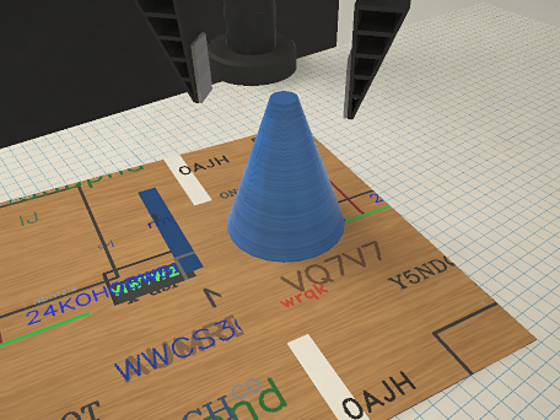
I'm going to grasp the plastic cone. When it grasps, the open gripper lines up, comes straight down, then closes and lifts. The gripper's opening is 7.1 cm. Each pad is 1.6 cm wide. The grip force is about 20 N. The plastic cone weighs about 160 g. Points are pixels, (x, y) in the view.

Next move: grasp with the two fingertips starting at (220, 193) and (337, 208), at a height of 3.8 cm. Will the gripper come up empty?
Yes.
